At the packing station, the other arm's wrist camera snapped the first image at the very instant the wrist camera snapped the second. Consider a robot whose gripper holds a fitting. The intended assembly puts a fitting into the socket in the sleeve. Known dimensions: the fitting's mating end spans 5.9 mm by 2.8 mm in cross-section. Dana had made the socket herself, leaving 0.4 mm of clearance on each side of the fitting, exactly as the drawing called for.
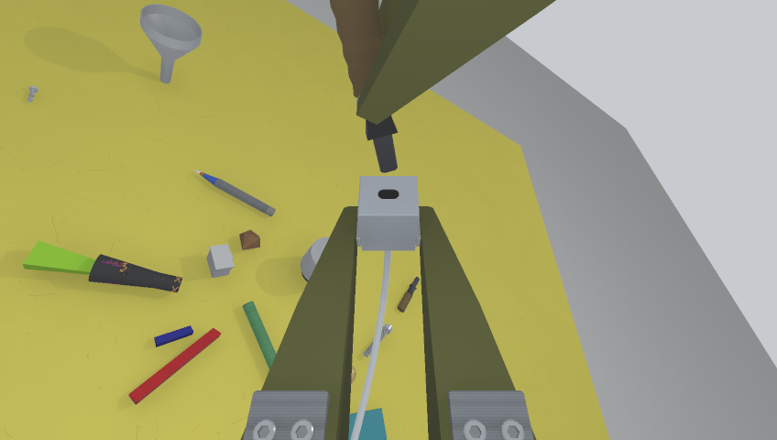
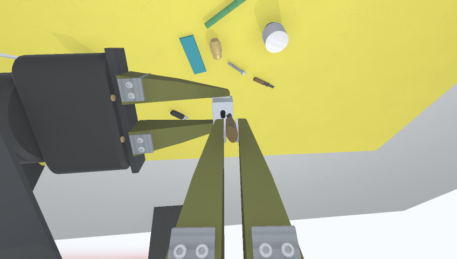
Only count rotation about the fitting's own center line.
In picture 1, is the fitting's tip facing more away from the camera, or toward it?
Away
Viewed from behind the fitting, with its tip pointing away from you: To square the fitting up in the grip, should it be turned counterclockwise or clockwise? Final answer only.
Clockwise
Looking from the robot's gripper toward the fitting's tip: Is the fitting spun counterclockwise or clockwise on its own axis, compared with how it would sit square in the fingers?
Counterclockwise
